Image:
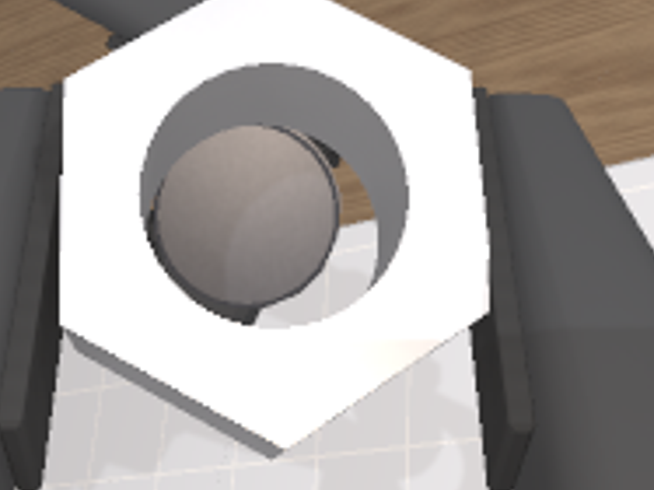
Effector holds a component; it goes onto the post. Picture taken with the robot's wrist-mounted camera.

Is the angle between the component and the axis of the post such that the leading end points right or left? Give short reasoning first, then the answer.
Leading end at (262, 237)
10 mm back along its center line: (269, 211)
If it were straight, that would be at (262, 250)
The difference has a component of 7.2 px right
At about 12.39 px/mm, that's 7.2 / 12.39 = 0.6 mm
Its back end leans asin(0.6 / 10) = 3° that way, so its leading end points left
Answer: left
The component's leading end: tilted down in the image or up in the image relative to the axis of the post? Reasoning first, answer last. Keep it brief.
Leading end at (262, 237)
10 mm back along its center line: (269, 211)
If it were straight, that would be at (262, 250)
The difference has a component of 38.3 px up in the image
At about 12.56 px/mm, that's 38.3 / 12.56 = 3.0 mm
Its back end leans asin(3.0 / 10) = 17° that way, so its leading end points down in the image
Answer: down
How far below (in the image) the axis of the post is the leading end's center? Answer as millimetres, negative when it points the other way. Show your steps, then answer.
Leading end at (262, 237), post at (246, 213)
Gap along the axis ≈ 18.4 mm
Pushed straight on, it lands at (263, 218)
Its miss has a component of 4.1 px down in the image
Scale that way ≈ 9.87 px/mm
Offset = 4.1 / 9.87 = 0.4 mm
Answer: 0.4
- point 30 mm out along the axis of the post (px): (239, 247)
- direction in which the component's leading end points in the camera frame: [-0.07, 0.39, 0.92]
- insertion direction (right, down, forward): [-0.01, 0.09, 1.00]
